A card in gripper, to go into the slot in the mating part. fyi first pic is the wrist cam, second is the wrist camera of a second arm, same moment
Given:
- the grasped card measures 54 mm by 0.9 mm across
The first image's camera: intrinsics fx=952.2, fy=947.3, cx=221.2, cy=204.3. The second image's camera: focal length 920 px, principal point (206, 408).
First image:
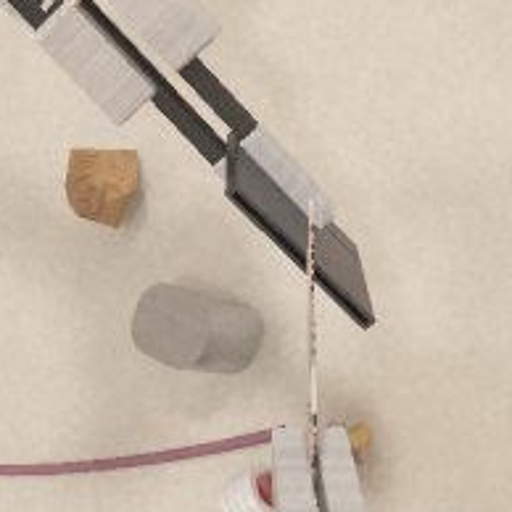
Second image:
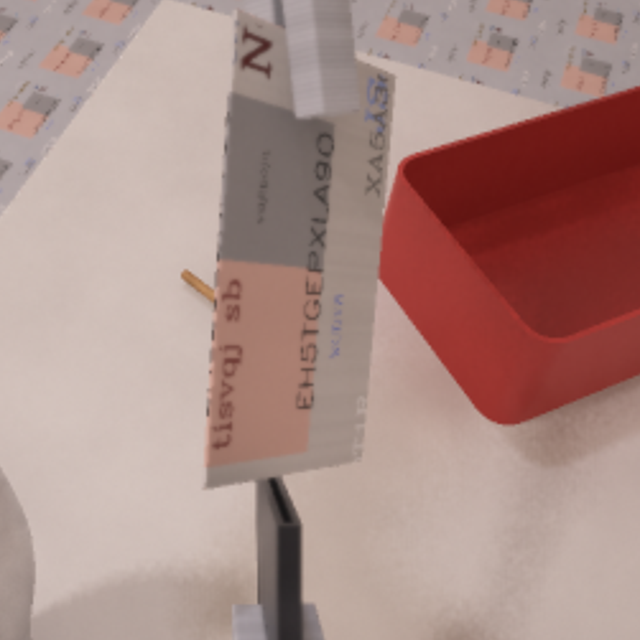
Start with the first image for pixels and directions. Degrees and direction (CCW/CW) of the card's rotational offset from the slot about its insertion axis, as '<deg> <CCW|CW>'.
42 CW
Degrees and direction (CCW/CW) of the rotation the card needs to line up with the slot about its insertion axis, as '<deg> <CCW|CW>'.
42 CCW
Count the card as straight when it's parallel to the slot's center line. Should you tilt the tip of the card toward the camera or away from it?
away
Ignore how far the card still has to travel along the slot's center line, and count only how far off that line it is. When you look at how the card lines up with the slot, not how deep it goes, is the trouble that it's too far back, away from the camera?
Yes
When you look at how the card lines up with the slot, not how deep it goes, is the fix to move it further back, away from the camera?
No
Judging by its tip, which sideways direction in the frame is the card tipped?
Right
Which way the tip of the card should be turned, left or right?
It should be turned to the left.
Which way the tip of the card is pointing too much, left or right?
It points too much to the right.
